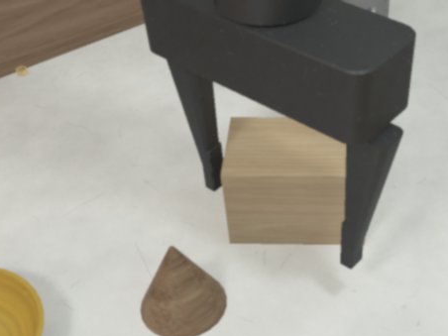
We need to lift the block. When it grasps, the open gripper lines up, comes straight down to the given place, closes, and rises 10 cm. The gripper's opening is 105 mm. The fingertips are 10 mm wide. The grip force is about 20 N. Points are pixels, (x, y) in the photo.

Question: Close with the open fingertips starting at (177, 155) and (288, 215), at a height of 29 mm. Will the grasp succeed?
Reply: No
